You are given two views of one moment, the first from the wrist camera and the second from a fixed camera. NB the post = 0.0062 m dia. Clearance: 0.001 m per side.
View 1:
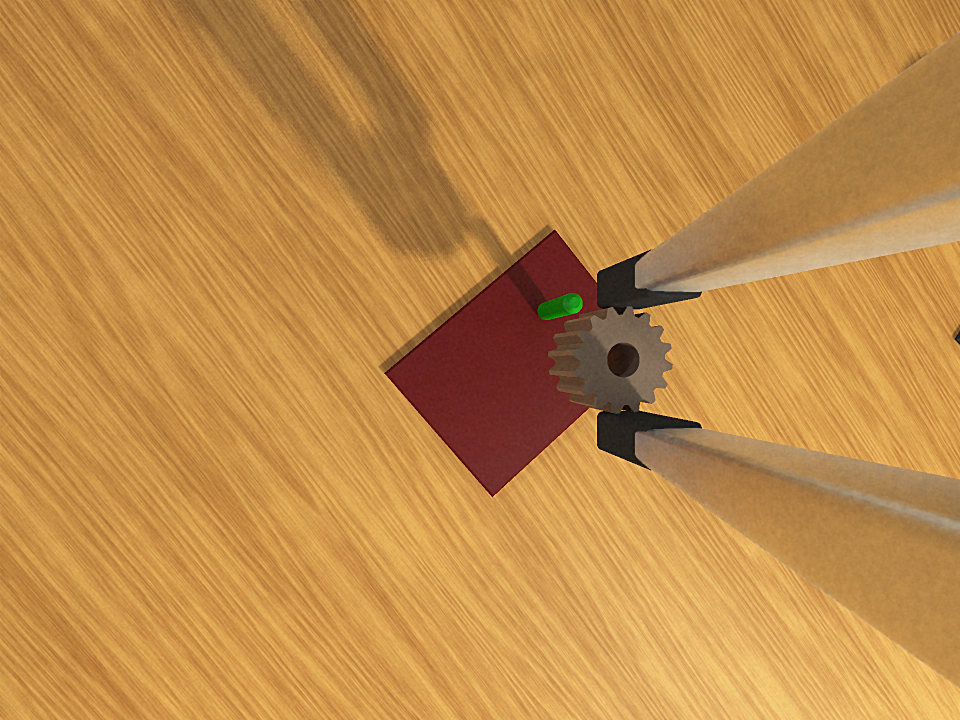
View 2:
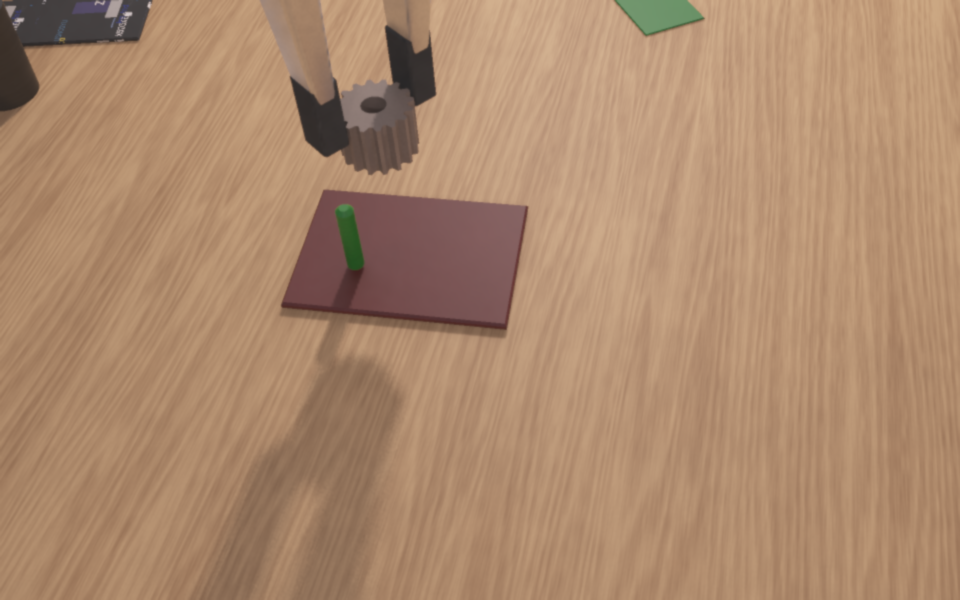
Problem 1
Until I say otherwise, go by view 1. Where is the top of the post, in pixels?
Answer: [574, 302]

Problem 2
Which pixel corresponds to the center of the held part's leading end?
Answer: [593, 359]

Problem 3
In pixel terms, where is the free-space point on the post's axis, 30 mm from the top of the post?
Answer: [620, 288]

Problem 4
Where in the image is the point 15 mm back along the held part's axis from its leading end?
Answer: [618, 359]

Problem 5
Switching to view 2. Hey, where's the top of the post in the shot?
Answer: [343, 207]

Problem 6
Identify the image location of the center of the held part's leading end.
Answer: [380, 148]

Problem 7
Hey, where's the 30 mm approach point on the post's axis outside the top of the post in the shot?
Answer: [328, 137]

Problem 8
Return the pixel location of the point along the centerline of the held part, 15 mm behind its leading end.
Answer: [374, 111]

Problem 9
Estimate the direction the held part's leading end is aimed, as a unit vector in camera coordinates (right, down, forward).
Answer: [0.04, 0.63, 0.77]

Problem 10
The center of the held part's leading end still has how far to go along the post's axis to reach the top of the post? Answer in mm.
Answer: 16.0 mm

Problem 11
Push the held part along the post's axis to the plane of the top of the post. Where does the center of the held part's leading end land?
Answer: [386, 184]

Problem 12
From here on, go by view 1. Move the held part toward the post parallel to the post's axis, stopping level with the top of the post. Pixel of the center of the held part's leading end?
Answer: [571, 359]

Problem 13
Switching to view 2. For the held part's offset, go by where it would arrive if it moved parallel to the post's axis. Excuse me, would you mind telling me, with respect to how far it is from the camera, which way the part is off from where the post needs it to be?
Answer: Too far from the camera

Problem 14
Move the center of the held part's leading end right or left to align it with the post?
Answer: left

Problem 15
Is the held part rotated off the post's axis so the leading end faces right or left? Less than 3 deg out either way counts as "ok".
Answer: ok
